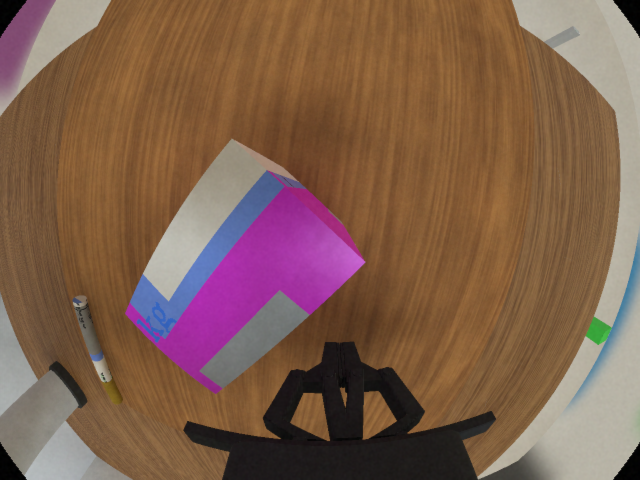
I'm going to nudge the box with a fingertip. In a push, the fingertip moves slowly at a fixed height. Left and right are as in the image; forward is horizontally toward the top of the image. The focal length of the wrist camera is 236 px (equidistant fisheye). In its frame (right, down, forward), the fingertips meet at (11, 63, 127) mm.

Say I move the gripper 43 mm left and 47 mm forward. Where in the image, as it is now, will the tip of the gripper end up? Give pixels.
(258, 272)

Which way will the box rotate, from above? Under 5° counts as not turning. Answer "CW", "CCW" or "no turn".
CW
